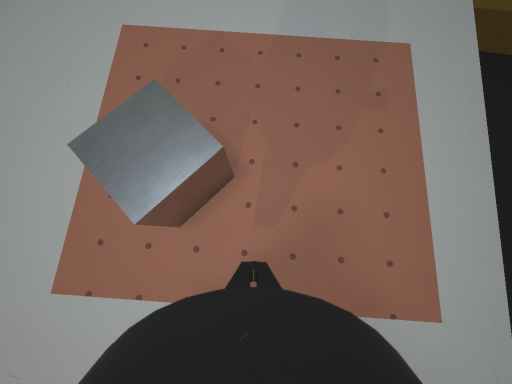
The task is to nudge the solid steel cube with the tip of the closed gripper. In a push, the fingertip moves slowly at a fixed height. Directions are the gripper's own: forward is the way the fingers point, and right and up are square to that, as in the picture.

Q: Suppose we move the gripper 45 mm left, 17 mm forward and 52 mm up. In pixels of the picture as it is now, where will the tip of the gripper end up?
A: (195, 188)

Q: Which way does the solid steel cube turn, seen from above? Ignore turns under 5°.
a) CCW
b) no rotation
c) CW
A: b

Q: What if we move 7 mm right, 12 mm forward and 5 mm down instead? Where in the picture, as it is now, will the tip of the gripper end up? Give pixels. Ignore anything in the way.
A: (262, 263)

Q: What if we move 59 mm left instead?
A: (169, 263)

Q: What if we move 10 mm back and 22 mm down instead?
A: (253, 303)

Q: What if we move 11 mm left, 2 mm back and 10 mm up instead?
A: (238, 252)

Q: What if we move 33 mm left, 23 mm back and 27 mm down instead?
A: (197, 325)
